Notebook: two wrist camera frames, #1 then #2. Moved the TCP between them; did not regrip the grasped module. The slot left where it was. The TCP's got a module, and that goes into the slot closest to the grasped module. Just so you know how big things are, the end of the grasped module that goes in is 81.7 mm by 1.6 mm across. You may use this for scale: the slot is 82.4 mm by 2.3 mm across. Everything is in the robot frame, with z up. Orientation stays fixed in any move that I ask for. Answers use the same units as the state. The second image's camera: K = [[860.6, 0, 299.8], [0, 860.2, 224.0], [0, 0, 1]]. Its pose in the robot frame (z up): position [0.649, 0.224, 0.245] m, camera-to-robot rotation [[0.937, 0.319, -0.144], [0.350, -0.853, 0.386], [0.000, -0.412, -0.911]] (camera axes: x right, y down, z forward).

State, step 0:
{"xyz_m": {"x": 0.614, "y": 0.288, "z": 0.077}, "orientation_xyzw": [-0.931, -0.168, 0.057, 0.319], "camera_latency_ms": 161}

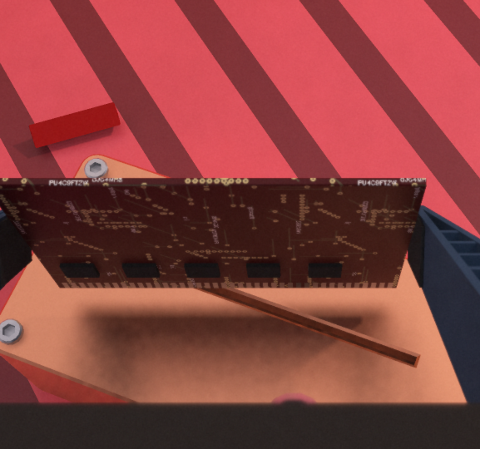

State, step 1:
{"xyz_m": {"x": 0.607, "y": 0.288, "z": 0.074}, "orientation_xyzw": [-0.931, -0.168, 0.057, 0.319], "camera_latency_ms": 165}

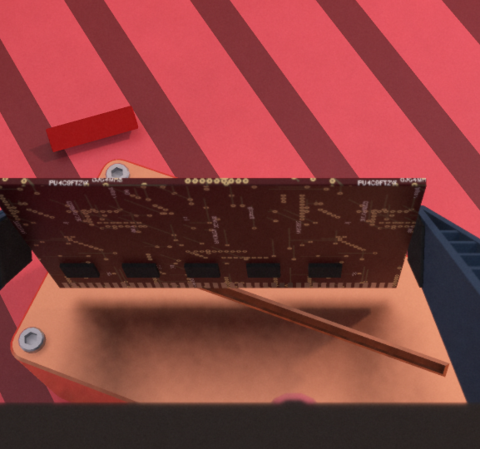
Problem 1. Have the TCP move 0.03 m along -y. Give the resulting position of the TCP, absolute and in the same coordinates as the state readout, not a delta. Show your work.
Now at {"x": 0.607, "y": 0.288, "z": 0.074}
Move by {"x": 0.000, "y": -0.030, "z": 0.000}
x: 0.607 + 0.000 = 0.607
y: 0.288 - 0.030 = 0.258
z: 0.074 + 0.000 = 0.074
Answer: {"x": 0.607, "y": 0.258, "z": 0.074}
